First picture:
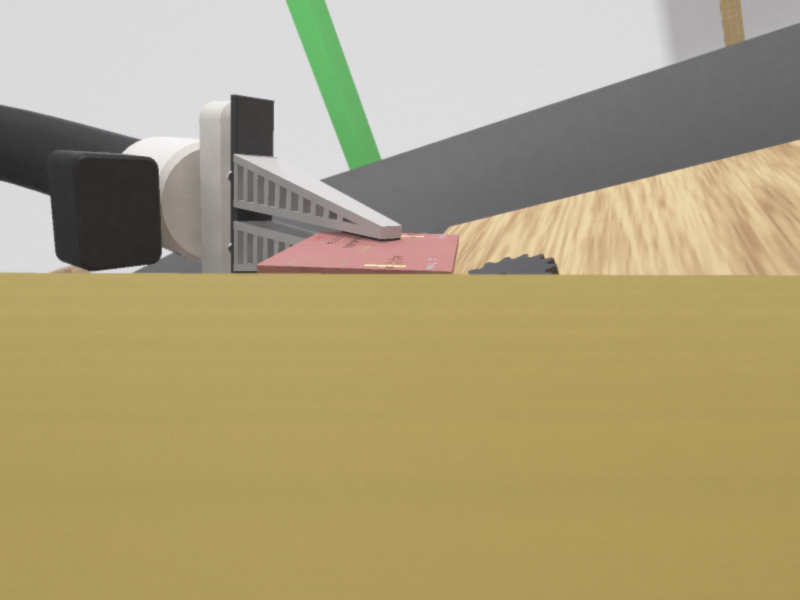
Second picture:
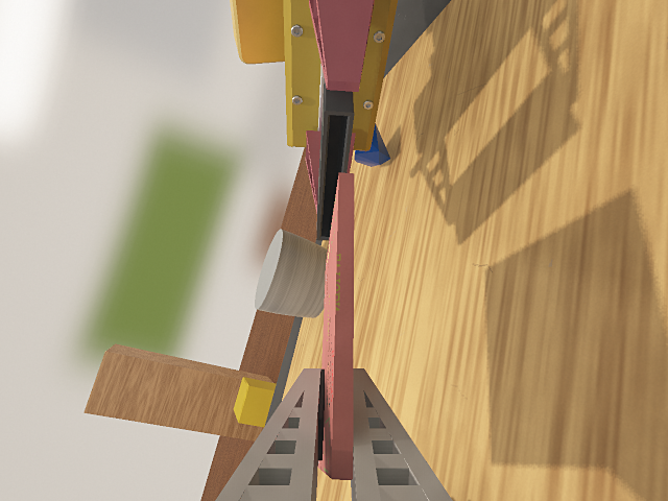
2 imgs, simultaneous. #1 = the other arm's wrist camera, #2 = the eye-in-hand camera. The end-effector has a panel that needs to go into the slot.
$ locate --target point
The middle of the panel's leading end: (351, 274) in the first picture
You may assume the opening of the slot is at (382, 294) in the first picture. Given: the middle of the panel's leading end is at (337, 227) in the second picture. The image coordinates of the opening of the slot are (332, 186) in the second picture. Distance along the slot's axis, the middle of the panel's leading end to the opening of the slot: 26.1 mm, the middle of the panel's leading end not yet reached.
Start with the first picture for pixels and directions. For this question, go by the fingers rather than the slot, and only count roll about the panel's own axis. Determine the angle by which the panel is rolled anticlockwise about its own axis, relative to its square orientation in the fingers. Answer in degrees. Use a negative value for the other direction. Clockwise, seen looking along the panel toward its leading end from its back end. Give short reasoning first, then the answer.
Across its leading end, its midline runs from (256, 271) to (451, 277)
Square in the fingers, that would run from (256, 264) to (450, 285)
So it's rolled about 4° clockwise
Final answer: -4
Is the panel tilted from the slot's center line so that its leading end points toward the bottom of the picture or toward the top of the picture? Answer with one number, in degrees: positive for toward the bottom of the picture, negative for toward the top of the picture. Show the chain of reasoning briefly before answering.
Leading end at (351, 274)
50 mm back along its center line: (382, 244)
If it were straight, that would be at (353, 245)
The difference has a component of 1.4 px toward the top of the picture
At about 2.68 px/mm, that's 1.4 / 2.68 = 0.5 mm
Its back end leans asin(0.5 / 50) = 1° that way, so its leading end points toward the bottom of the picture
Final answer: 1
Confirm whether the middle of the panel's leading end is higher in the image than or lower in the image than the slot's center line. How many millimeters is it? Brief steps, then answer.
Leading end at (351, 274), slot at (382, 294)
Gap along the axis ≈ 26.1 mm
Pushed straight in, it lands at (350, 299)
Its miss has a component of 3.6 px toward the bottom of the picture
Scale that way ≈ 4.18 px/mm
Offset = 3.6 / 4.18 = 0.9 mm
Final answer: lower, 0.9 mm
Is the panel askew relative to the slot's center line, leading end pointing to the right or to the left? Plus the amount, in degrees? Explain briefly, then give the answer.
Leading end at (351, 274)
50 mm back along its center line: (382, 244)
If it were straight, that would be at (353, 245)
The difference has a component of 28.7 px to the right
At about 2.7 px/mm, that's 28.7 / 2.7 = 10.6 mm
Its back end leans asin(10.6 / 50) = 12° that way, so its leading end points to the left
Final answer: left, 12°
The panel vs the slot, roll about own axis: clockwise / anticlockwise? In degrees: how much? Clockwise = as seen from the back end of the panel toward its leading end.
0°
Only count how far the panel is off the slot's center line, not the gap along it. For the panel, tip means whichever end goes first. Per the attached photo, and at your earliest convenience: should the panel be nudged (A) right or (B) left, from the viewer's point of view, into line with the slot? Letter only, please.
A
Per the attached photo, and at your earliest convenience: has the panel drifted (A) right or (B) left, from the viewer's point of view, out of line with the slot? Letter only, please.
B
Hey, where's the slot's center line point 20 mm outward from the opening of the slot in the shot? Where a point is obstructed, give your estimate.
(379, 275)
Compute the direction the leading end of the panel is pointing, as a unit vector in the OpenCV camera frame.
[-0.14, 0.27, -0.95]
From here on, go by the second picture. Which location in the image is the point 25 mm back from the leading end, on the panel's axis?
(335, 306)
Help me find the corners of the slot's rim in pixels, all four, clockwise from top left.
(330, 116), (347, 117), (334, 238), (321, 237)
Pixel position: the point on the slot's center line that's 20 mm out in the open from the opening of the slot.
(332, 228)
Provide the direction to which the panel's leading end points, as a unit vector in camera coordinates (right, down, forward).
[0.03, -0.90, 0.44]
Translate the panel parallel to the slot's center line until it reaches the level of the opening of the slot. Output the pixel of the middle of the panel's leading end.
(336, 170)
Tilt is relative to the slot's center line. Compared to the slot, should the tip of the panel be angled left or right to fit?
Left.
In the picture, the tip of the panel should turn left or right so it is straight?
left
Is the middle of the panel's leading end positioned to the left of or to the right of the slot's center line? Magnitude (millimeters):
right, 1.5 mm
